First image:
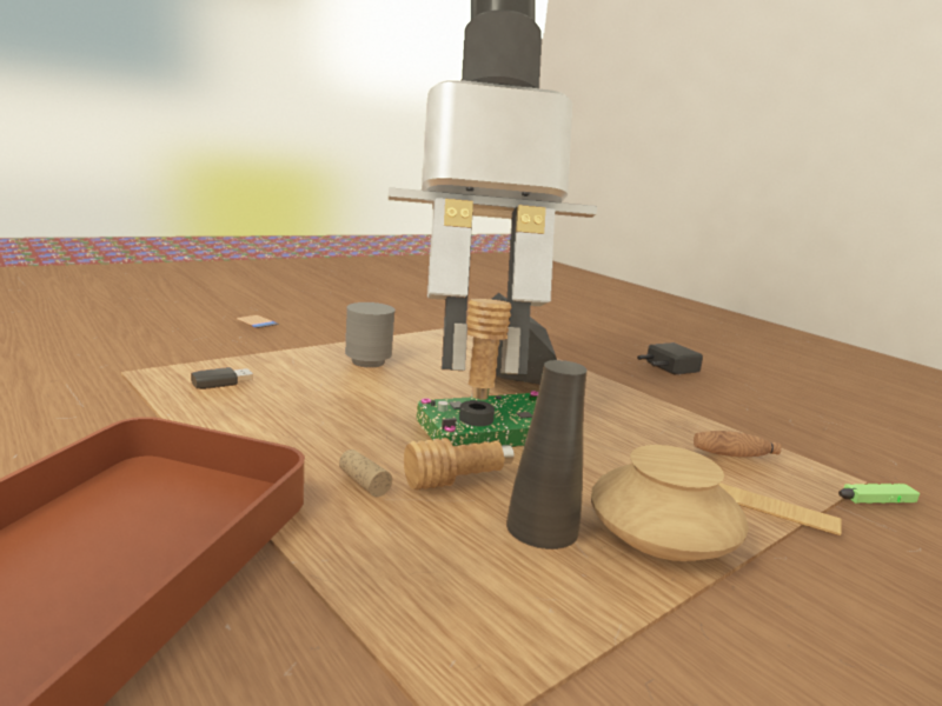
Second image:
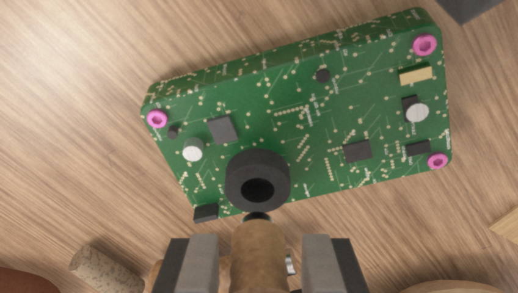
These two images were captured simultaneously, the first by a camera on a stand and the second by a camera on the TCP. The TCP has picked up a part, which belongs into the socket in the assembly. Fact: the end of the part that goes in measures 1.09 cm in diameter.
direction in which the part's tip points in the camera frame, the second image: [-0.02, -0.50, 0.86]
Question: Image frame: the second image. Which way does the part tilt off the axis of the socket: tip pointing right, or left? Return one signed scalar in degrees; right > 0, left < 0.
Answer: -1
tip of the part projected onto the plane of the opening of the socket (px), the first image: (478, 410)
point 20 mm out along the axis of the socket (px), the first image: (480, 377)
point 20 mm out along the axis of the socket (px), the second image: (257, 236)
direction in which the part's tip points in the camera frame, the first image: [-0.10, 0.98, 0.17]
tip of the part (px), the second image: (257, 224)
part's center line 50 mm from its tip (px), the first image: (488, 318)
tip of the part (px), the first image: (479, 397)
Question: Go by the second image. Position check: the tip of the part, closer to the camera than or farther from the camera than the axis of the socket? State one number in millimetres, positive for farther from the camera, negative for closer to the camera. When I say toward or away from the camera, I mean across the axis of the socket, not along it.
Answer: +6
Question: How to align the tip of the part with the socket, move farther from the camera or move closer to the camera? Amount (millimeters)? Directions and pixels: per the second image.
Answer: closer, 6 mm
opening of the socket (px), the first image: (477, 406)
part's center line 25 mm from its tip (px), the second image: (258, 281)
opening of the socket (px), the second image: (257, 190)
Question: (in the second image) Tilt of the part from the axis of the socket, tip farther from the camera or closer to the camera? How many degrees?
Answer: farther, 7 degrees
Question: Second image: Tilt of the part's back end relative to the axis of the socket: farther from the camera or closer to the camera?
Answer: closer
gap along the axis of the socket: 9 mm
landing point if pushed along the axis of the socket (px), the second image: (257, 204)
